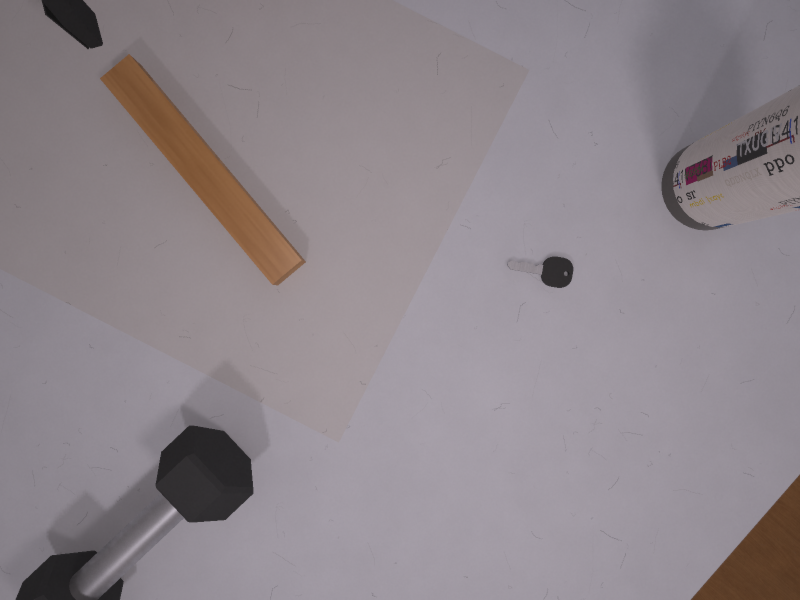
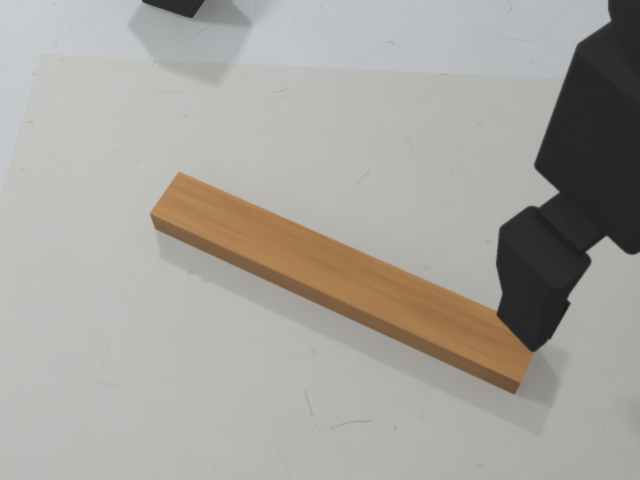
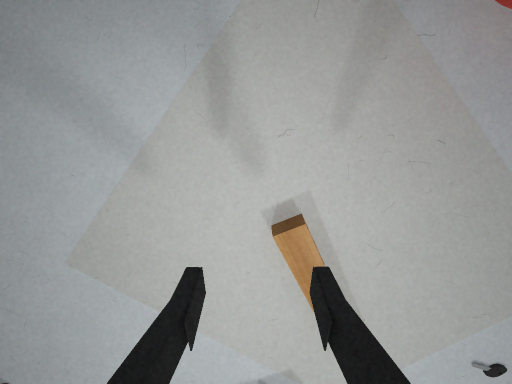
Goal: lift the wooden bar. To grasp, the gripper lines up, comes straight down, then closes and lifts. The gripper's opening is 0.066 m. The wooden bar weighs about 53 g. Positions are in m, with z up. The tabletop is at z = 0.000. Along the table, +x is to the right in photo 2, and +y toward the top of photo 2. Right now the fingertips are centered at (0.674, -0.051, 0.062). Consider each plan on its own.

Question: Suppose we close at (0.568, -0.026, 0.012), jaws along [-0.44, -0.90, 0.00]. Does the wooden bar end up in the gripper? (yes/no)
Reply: yes

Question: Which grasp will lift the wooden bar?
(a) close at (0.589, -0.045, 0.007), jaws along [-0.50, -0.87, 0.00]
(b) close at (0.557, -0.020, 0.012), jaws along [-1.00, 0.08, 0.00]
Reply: (a)

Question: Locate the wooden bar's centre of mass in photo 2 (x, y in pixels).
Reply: (338, 277)

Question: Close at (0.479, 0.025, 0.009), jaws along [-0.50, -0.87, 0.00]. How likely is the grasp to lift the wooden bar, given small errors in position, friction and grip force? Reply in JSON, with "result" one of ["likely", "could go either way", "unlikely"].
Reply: {"result": "likely"}

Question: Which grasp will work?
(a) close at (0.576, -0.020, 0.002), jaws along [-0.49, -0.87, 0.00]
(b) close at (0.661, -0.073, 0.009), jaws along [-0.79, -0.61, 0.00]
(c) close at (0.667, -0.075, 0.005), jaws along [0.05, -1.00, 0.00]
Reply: (a)

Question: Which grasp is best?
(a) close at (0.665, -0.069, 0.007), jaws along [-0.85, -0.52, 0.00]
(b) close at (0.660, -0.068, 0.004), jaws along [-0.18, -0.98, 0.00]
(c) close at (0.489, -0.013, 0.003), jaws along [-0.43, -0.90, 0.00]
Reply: (b)

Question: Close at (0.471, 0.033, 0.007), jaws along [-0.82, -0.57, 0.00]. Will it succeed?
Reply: No
